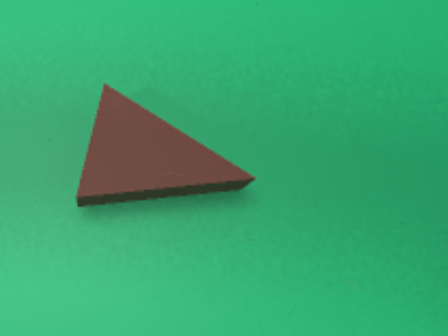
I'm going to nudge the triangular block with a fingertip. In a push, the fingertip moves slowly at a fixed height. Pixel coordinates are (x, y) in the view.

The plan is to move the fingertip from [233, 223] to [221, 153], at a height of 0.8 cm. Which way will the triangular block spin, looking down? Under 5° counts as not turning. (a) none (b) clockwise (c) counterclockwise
c

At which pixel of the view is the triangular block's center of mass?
[142, 159]
